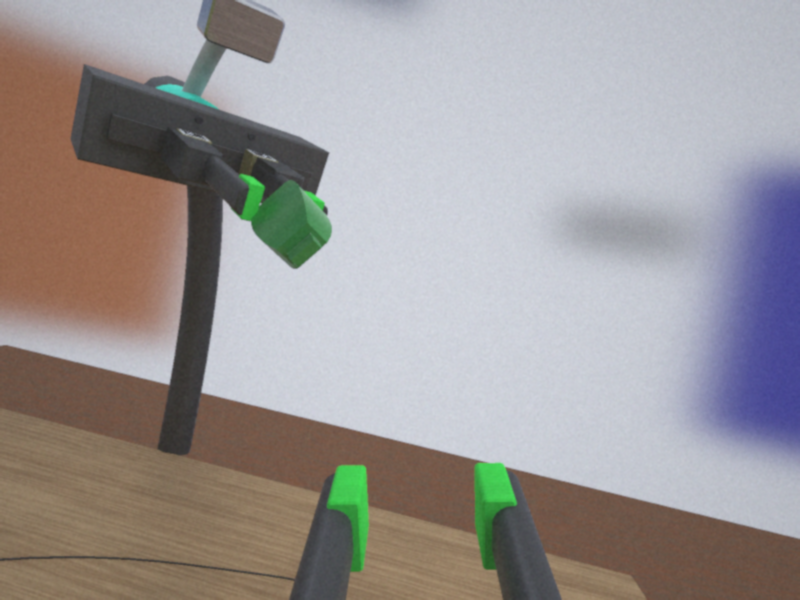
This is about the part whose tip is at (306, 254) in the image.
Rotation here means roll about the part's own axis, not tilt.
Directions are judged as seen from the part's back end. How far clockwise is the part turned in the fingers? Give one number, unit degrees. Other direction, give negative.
-29
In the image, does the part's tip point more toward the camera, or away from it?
toward
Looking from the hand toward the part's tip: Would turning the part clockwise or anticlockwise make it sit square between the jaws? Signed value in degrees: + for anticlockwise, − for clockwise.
-29
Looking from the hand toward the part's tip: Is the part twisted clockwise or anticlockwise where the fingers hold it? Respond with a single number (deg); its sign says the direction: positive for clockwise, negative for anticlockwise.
-29
